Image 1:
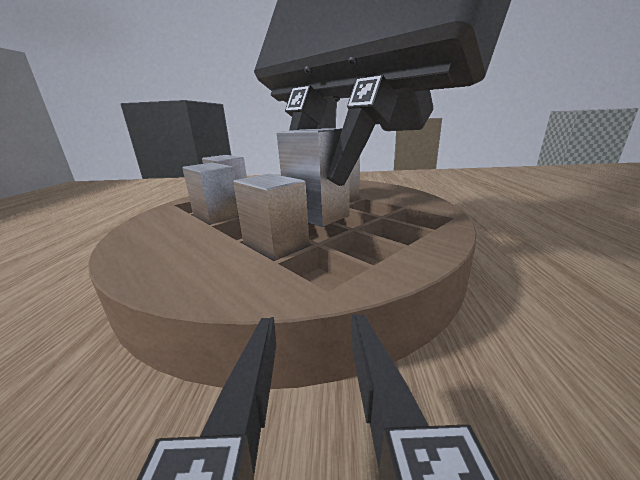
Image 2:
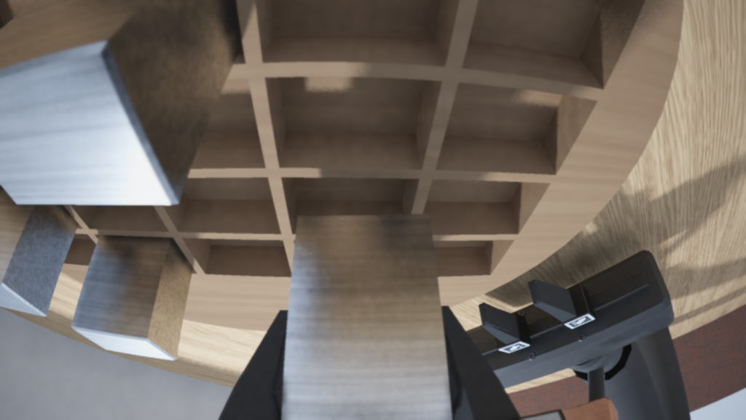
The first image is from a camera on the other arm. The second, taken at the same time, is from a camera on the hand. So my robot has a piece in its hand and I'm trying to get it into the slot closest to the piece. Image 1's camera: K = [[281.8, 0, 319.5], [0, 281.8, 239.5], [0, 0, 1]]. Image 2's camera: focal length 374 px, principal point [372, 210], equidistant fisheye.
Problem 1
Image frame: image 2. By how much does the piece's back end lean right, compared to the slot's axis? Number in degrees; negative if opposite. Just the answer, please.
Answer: -1
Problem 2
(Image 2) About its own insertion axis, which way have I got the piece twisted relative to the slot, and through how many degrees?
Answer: Counterclockwise, through 3 degrees.
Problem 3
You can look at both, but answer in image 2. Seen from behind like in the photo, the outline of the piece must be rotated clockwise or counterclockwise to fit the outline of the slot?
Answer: clockwise
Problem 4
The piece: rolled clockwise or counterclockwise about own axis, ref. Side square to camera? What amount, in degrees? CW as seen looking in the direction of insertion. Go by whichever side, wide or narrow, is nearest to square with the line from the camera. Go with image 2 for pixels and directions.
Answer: 0 degrees
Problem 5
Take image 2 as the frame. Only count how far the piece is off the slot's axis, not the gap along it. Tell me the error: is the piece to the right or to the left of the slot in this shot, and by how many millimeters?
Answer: To the right, 4.1 millimeters
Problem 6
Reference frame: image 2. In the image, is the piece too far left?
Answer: No
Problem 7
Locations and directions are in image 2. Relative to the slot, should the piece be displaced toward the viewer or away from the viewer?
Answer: Toward the viewer
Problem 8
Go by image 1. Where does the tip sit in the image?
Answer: [316, 216]
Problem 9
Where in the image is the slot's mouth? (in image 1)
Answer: [314, 228]
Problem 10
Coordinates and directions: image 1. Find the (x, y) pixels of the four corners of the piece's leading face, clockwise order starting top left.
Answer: [286, 216], [312, 208], [347, 216], [322, 227]
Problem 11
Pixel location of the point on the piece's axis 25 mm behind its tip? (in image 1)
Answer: [314, 178]
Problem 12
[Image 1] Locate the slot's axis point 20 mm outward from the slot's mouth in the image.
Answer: [313, 200]
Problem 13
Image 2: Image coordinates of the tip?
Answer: [364, 238]
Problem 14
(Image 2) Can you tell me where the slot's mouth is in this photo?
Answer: [349, 209]
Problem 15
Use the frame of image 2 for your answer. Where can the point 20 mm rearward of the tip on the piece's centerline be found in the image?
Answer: [364, 303]
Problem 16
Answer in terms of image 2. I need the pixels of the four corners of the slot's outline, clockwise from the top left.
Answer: [280, 177], [419, 178], [405, 235], [292, 234]
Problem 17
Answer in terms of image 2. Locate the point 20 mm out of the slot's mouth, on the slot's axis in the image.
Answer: [349, 268]
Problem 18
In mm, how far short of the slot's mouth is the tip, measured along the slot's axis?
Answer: 9.7 mm
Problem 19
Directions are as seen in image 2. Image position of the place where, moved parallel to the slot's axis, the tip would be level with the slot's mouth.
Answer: [363, 211]
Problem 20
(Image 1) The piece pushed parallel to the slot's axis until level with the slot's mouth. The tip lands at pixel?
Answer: [317, 230]
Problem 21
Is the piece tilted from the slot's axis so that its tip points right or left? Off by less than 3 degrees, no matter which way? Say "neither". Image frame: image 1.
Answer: neither
